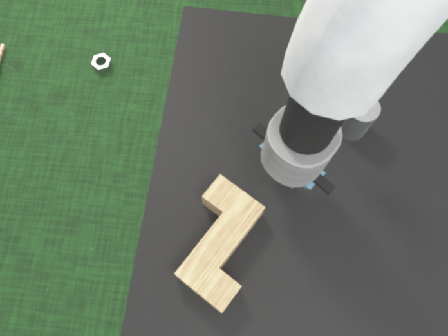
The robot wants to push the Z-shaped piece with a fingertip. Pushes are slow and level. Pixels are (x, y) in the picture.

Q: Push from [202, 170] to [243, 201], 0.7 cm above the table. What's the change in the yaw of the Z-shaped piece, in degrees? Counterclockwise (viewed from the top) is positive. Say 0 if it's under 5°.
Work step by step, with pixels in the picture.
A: In the picture, it goes mostly right.
The center of mass is at [220, 242].
The push's line passes above the center of mass.
Pushing right, above the center of mass, turns it clockwise.
Answer: -32
